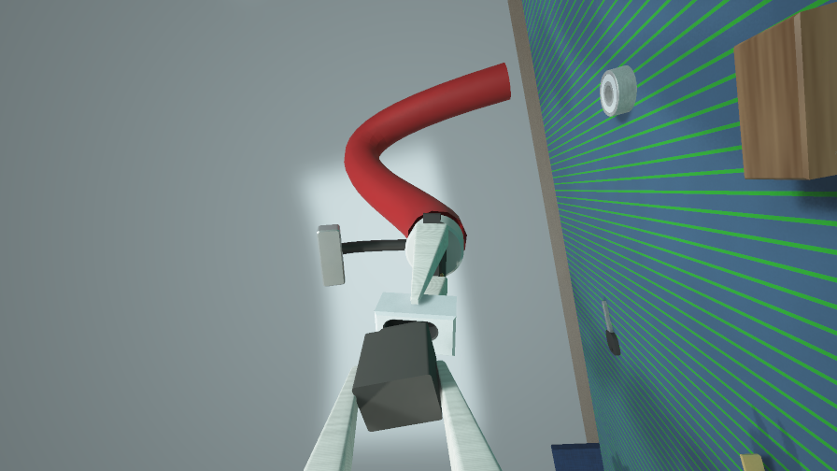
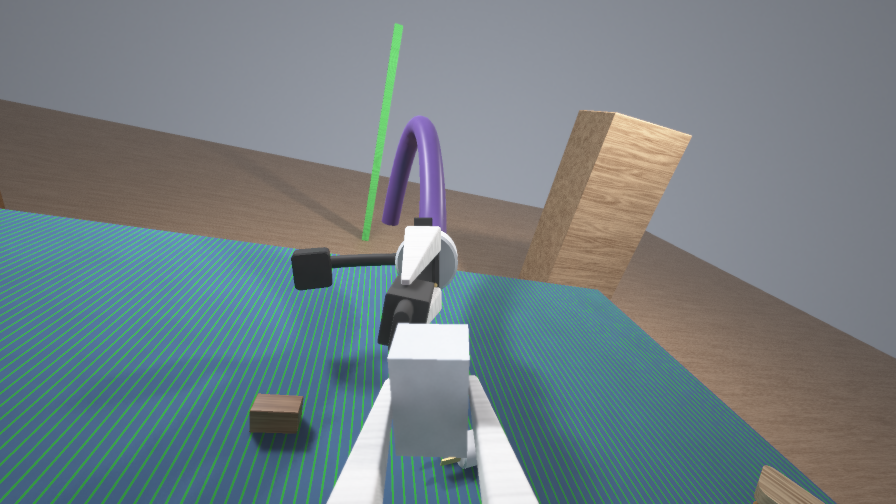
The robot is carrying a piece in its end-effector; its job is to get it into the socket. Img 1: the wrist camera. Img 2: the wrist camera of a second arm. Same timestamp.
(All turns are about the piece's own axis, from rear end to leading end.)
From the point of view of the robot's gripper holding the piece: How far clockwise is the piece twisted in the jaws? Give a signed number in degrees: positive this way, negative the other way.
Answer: -12
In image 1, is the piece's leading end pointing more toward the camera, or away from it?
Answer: away
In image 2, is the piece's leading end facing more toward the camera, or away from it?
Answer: toward
